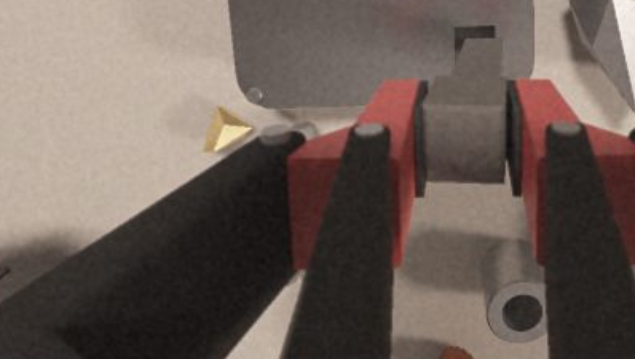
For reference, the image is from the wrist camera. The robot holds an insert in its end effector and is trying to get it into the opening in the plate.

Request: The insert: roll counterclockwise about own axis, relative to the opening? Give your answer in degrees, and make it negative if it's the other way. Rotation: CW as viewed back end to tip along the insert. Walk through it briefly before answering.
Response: Across its tip, its midline runs from [466, 55] to [502, 56]
Matched to the opening, that would run from [466, 56] to [502, 55]
So it's rolled about 1° clockwise
=> -1
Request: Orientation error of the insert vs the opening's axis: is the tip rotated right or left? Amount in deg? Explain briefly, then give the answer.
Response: Tip at [484, 56]
50 mm back along its center line: [471, 111]
If it were straight, that would be at [504, 112]
The difference has a component of 31.2 px left
At about 4.3 px/mm, that's 31.2 / 4.3 = 7.3 mm
Its back end leans asin(7.3 / 50) = 8° that way, so its tip points right
=> 8° right
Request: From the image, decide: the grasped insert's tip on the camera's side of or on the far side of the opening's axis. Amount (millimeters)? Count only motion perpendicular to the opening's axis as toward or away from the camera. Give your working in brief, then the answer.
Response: Tip at [484, 56], opening at [475, 46]
Gap along the axis ≈ 2.3 mm
Pushed straight in, it lands at [483, 54]
Its miss has a component of 9.8 px away from the camera
Scale that way ≈ 2.98 px/mm
Offset = 9.8 / 2.98 = 3.3 mm
=> 3.3 mm to the far side
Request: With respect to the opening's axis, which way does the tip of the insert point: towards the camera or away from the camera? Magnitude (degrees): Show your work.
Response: Tip at [484, 56]
50 mm back along its center line: [471, 111]
If it were straight, that would be at [504, 112]
The difference has a component of 10.9 px towards the camera
At about 4.07 px/mm, that's 10.9 / 4.07 = 2.7 mm
Its back end leans asin(2.7 / 50) = 3° that way, so its tip points away from the camera
=> 3° away
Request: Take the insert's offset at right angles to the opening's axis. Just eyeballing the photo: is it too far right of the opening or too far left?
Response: It's too far right.
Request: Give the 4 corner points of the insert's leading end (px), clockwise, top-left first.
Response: [466, 37], [502, 38], [502, 74], [466, 73]
